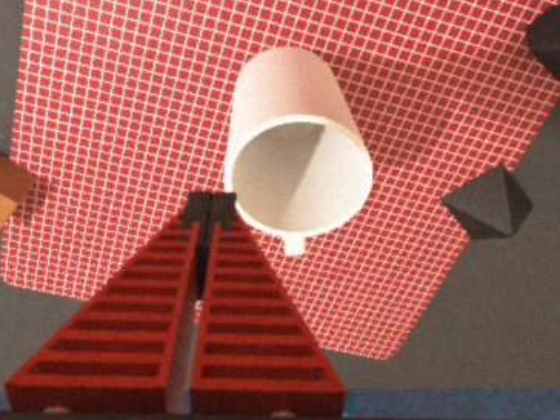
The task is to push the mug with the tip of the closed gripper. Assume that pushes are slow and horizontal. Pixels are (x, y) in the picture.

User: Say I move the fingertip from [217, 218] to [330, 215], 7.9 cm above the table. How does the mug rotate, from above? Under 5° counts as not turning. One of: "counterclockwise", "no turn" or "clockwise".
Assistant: counterclockwise
